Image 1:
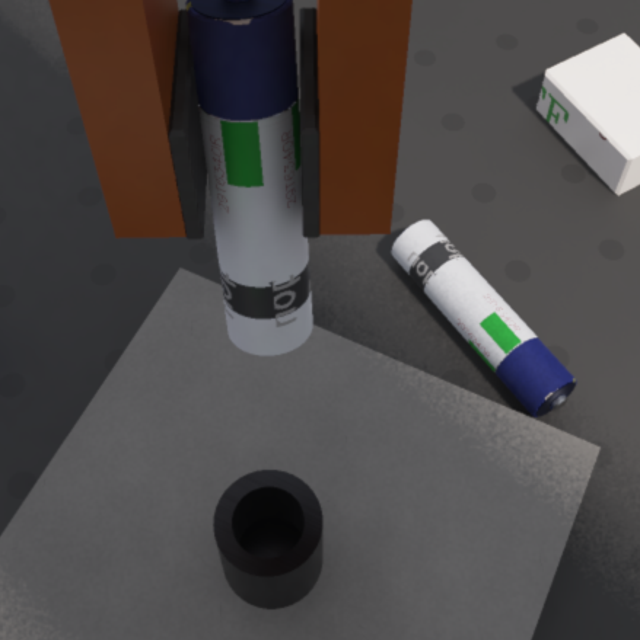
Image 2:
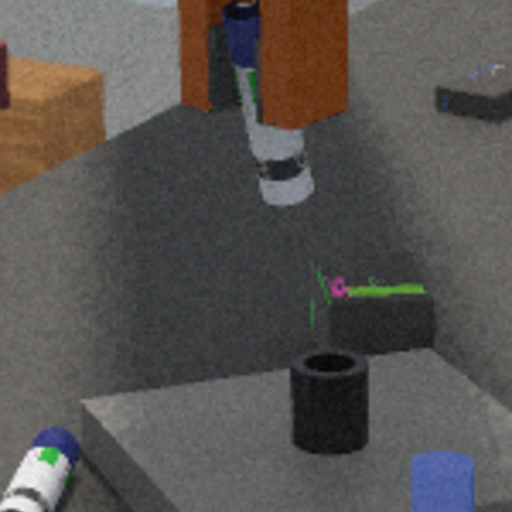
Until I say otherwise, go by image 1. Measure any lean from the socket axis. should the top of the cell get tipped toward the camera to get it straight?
yes
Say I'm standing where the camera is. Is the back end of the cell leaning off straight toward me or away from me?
Away
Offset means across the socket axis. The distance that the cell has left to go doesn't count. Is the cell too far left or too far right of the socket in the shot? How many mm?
Right, 2.9 mm
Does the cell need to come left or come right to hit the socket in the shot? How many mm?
Left, 2.9 mm
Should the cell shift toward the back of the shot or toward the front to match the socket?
Toward the front
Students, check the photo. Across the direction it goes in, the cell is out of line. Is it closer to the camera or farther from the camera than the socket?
Farther
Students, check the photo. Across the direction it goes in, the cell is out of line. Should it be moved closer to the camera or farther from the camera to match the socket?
Closer
